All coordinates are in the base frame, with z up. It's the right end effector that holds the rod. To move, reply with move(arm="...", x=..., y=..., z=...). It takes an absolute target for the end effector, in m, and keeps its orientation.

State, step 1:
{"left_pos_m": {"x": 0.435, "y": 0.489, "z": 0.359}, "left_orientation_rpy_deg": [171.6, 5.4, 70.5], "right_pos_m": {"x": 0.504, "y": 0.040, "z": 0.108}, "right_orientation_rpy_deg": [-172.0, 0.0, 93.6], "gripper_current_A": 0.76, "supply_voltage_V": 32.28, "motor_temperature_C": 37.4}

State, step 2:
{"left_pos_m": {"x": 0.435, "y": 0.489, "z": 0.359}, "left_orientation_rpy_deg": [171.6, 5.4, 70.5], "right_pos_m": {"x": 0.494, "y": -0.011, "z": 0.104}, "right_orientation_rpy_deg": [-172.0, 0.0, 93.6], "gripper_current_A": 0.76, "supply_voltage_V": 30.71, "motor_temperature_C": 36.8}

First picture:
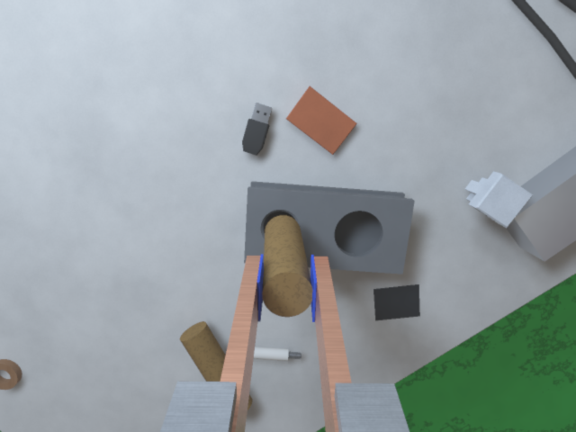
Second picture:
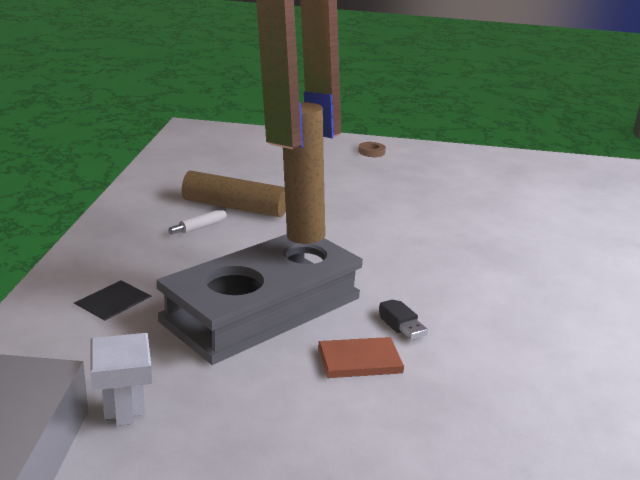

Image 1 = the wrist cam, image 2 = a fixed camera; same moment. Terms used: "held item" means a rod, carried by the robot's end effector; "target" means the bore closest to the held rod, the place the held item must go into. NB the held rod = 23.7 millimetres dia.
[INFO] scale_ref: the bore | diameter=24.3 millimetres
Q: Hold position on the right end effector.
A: move(arm="right", x=0.494, y=-0.011, z=0.104)
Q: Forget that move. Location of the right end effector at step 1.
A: {"x": 0.504, "y": 0.040, "z": 0.108}
